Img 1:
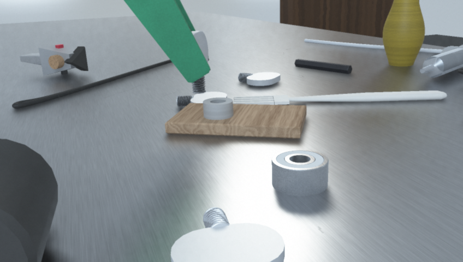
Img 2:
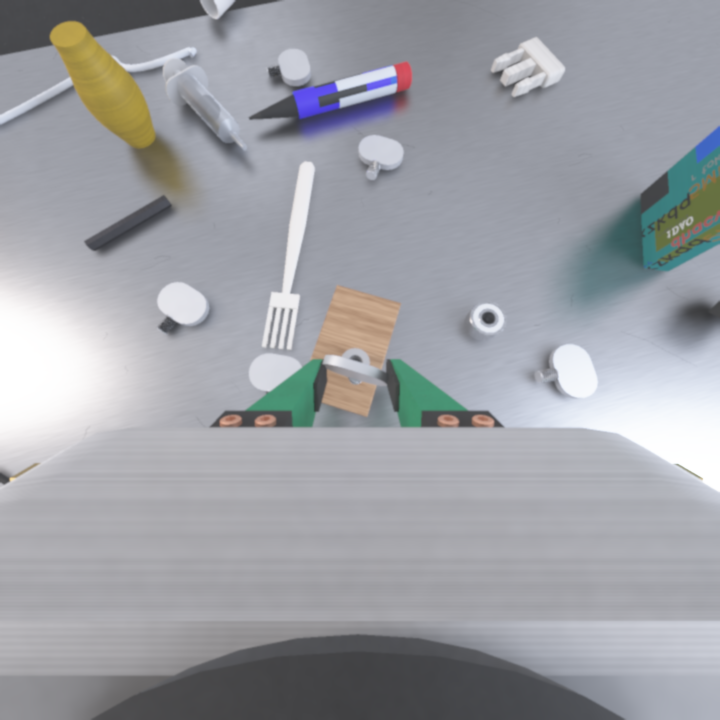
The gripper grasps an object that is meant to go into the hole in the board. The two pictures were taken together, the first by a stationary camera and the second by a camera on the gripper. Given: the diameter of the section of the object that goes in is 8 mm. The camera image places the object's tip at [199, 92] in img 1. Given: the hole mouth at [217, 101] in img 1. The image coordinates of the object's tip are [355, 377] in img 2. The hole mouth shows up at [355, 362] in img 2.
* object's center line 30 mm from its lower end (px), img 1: [194, 39]
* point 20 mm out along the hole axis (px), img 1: [216, 66]
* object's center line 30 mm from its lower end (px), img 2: [355, 367]
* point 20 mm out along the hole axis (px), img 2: [354, 353]
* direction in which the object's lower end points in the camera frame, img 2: [0.00, 0.21, 0.98]
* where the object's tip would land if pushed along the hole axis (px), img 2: [355, 379]
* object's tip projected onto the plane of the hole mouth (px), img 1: [200, 102]
